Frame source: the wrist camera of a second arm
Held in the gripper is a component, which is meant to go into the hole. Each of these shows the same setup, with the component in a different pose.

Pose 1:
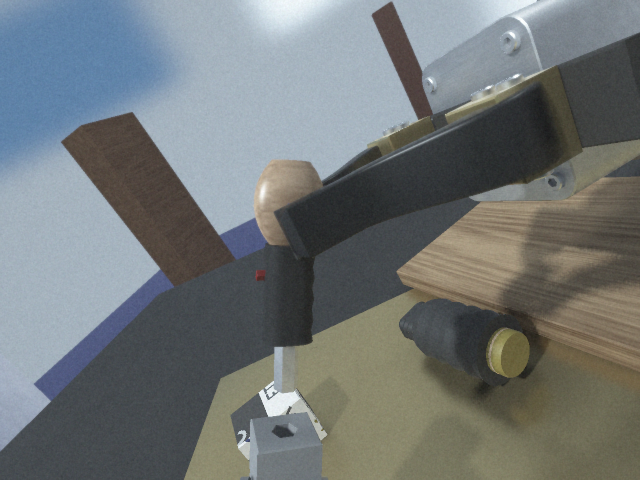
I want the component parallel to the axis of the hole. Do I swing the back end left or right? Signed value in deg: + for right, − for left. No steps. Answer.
0
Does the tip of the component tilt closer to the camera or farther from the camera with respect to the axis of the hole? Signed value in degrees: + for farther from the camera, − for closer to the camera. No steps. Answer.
0
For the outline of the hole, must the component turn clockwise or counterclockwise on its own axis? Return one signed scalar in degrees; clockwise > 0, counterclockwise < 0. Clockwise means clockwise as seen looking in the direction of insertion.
0
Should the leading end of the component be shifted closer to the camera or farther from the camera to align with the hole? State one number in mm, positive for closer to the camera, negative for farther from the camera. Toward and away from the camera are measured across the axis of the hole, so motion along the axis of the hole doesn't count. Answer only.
0.0
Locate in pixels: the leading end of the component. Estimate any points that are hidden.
(285, 388)
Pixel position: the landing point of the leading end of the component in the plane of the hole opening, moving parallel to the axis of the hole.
(284, 430)

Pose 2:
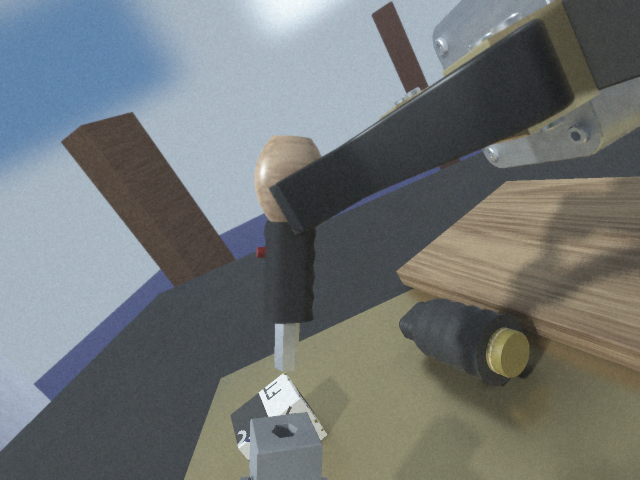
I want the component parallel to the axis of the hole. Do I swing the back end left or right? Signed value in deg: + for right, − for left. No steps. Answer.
0
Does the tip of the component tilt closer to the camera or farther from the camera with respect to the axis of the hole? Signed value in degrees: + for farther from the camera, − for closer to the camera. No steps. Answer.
0
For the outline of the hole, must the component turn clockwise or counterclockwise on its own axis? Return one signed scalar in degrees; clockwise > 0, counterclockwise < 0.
0
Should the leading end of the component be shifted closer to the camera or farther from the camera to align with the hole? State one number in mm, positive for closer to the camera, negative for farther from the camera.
0.0
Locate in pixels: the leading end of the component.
(286, 366)
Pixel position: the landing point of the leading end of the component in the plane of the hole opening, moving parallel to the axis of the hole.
(284, 430)

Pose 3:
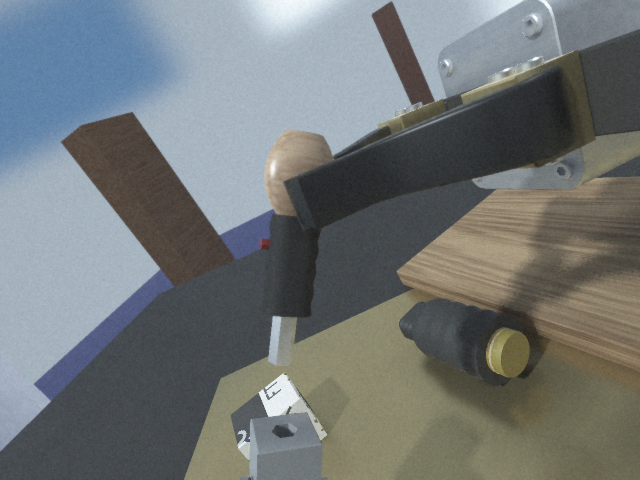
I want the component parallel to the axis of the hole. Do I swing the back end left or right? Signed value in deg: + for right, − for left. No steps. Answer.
-5
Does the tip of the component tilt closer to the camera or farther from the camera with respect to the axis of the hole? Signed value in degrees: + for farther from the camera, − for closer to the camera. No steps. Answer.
-1
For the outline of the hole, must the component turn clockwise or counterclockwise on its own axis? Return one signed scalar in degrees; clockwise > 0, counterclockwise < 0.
0
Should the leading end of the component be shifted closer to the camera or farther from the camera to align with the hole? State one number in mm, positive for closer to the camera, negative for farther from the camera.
-0.3
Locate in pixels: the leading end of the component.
(280, 361)
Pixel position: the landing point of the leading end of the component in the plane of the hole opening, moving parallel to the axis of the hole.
(278, 431)

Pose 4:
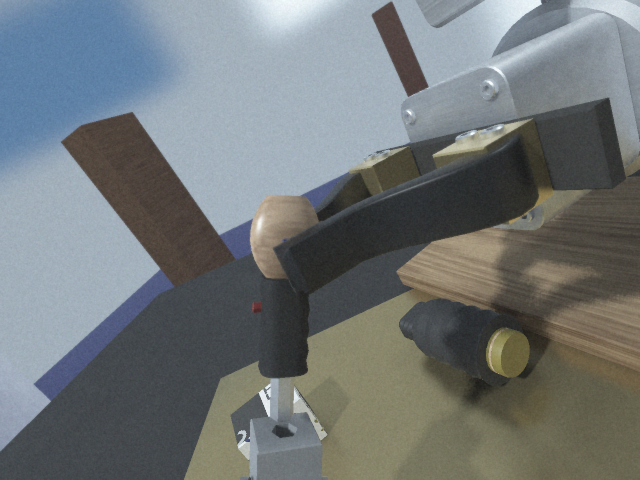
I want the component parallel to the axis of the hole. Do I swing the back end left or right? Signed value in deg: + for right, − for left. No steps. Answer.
0
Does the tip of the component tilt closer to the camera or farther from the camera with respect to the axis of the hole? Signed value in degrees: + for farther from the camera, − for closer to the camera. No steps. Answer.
0
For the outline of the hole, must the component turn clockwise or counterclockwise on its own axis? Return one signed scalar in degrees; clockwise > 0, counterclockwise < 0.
0
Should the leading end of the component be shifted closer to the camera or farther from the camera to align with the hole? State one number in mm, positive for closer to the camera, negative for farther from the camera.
+1.5
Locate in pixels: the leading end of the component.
(281, 416)
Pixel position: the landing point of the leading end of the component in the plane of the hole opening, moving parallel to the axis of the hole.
(281, 427)

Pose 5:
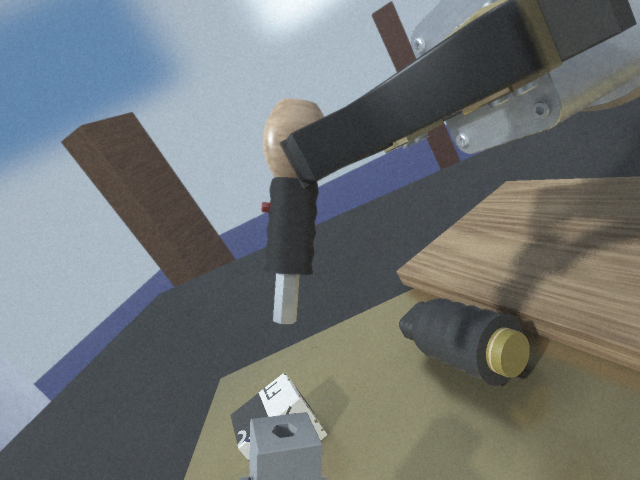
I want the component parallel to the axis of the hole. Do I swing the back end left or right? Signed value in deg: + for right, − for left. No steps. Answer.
-3
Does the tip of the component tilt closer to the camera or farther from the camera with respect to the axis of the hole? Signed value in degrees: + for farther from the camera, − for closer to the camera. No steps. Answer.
-4
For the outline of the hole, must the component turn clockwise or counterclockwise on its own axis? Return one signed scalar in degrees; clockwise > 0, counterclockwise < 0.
0
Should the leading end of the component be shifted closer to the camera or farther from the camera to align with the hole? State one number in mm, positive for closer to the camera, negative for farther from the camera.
+4.1
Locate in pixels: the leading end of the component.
(284, 321)
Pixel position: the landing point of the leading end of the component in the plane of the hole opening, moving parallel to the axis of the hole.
(282, 421)

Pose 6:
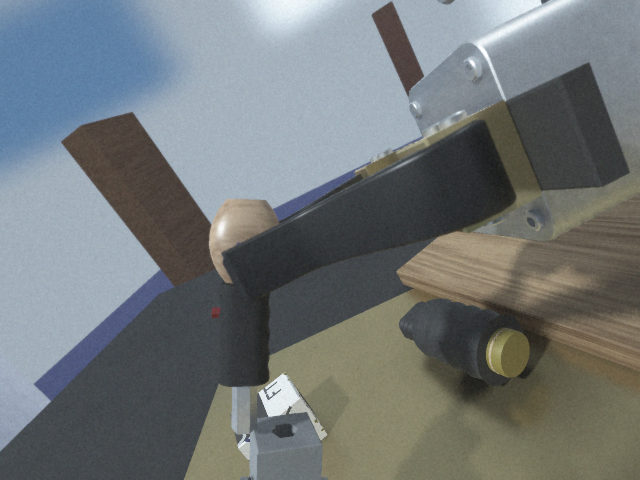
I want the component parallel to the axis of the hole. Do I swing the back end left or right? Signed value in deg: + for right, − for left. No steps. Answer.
0
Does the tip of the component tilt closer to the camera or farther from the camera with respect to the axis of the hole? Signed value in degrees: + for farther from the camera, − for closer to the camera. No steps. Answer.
-3
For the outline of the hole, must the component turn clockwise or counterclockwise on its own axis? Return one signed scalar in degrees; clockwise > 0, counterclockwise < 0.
-10
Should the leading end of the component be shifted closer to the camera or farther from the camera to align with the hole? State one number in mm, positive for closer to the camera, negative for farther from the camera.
-1.3
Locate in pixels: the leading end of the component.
(244, 428)
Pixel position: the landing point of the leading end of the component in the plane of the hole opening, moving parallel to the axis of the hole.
(244, 435)
